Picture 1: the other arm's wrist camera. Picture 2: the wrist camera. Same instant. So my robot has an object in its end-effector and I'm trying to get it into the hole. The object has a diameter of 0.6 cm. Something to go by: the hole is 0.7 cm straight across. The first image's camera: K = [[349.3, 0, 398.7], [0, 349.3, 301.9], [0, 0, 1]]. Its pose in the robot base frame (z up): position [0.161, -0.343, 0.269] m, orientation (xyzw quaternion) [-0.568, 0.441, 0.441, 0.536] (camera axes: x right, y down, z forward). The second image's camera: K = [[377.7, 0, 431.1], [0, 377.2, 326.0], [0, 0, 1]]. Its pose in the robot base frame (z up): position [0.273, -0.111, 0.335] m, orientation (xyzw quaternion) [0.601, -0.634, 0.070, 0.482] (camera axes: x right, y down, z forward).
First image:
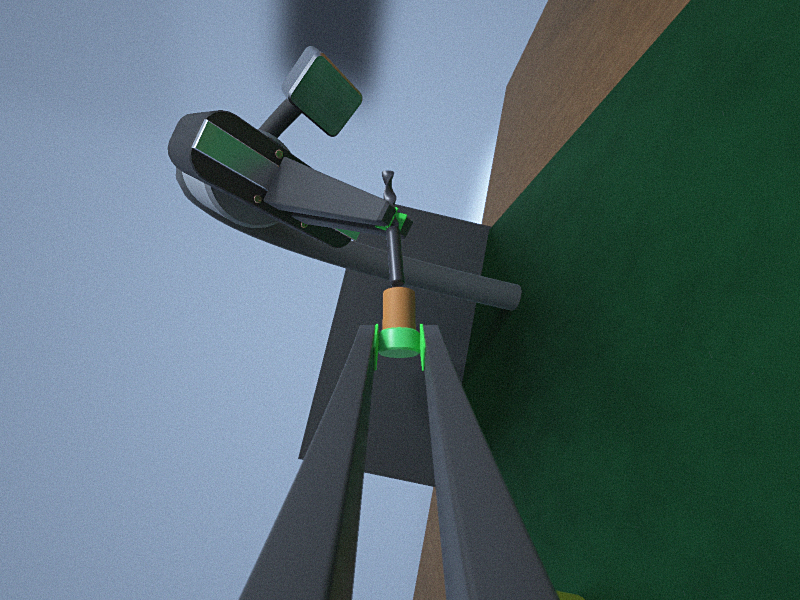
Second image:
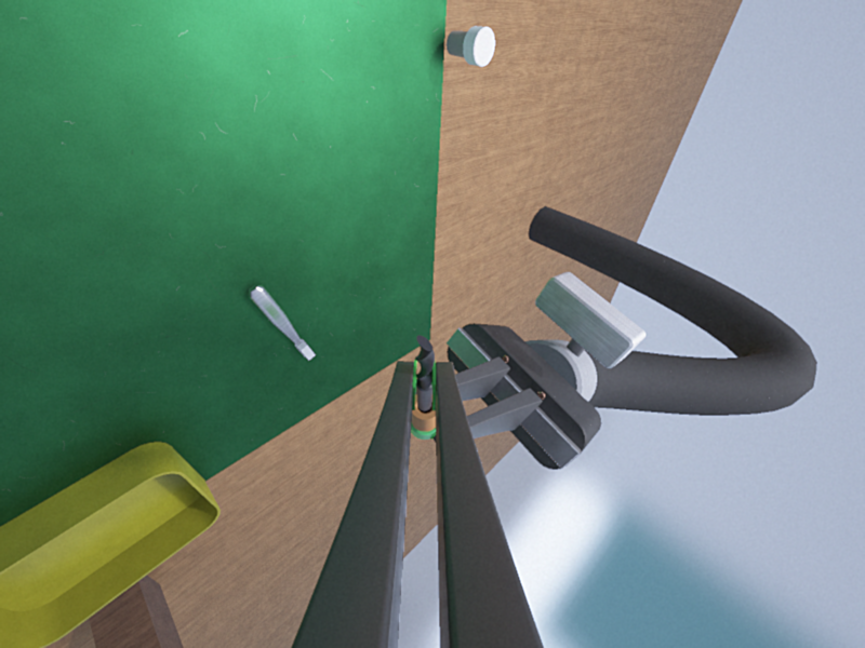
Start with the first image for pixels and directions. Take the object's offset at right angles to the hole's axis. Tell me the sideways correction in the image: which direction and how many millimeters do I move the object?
Right, 0.6 mm

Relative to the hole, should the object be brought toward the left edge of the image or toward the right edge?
It should be brought toward the right edge.

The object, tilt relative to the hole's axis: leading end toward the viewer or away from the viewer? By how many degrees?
toward, 4 degrees

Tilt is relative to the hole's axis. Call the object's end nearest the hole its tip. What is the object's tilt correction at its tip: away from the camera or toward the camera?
The tip needs 4° away from the camera.

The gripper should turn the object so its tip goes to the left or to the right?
So the tip goes to the left.

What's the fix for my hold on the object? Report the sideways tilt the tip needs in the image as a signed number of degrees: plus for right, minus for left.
-4°
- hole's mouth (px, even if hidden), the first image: (399, 293)
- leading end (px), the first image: (397, 284)
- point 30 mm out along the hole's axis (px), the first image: (399, 228)
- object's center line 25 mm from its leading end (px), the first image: (393, 233)
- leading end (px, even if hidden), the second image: (424, 403)
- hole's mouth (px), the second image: (425, 405)
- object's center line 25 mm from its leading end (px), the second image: (424, 384)
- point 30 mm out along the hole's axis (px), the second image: (426, 374)
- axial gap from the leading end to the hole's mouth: 4.4 mm
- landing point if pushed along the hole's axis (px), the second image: (424, 407)
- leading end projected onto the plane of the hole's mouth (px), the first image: (397, 294)

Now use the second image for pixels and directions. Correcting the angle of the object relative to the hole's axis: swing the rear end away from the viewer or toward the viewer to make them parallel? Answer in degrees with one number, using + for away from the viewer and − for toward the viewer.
6

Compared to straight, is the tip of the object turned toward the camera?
No
